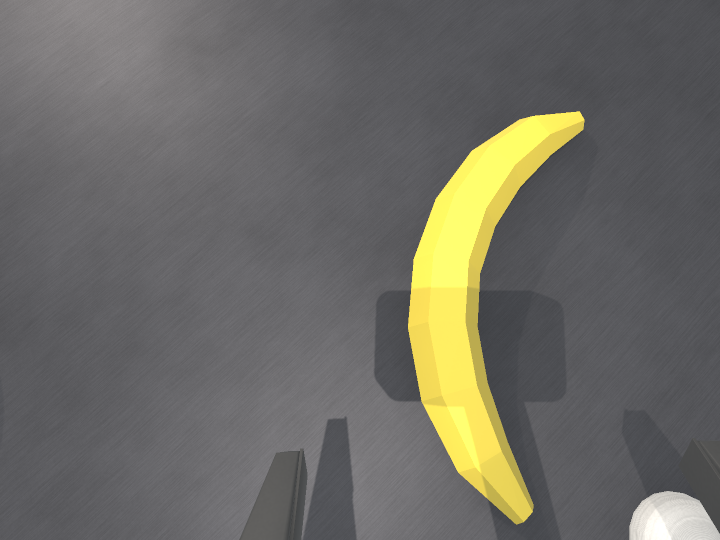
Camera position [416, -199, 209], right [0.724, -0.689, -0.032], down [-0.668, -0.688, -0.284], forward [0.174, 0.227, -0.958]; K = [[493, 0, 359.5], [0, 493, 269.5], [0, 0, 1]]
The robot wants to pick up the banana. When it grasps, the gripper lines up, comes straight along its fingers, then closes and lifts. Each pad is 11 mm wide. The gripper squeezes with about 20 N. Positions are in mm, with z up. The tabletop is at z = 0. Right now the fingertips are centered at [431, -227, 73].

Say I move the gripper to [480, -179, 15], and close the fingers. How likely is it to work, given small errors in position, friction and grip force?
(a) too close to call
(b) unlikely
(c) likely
a
